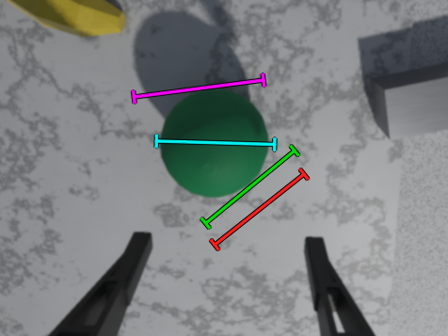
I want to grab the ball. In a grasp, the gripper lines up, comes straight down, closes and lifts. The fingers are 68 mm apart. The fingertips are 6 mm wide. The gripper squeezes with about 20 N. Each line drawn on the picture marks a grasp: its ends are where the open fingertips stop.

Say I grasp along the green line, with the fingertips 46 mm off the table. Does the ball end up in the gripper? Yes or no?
No
